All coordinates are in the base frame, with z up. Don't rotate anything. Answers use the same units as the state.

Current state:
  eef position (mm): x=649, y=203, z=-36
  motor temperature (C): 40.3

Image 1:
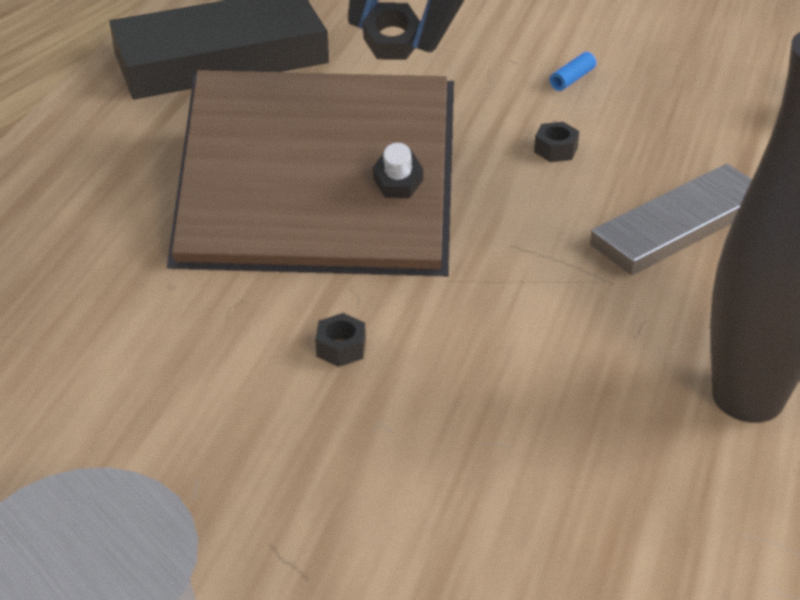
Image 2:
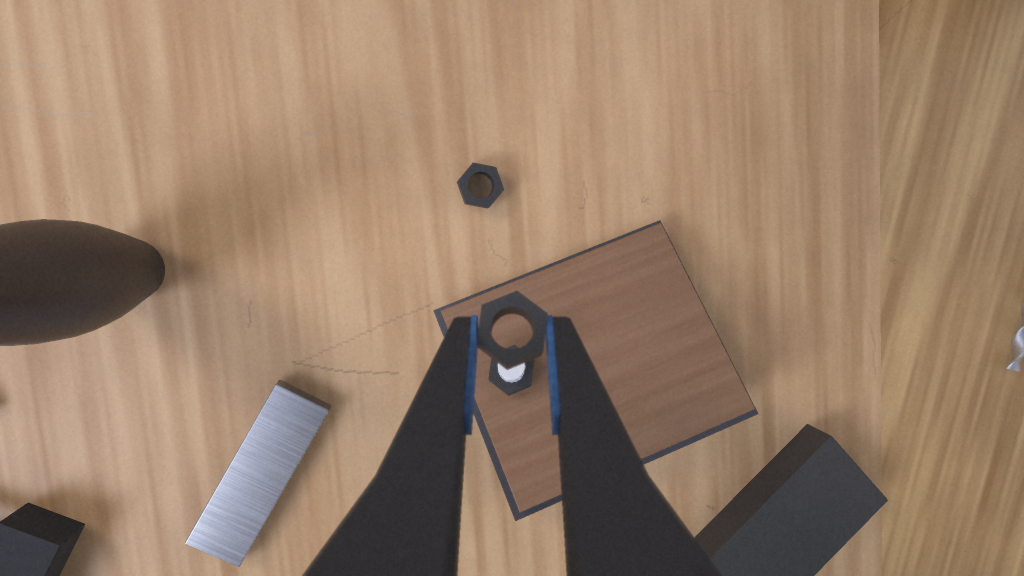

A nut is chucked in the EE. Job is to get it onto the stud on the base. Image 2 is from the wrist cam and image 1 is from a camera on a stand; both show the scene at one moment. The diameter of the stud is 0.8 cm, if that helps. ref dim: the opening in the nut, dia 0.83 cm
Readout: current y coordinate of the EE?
203 mm
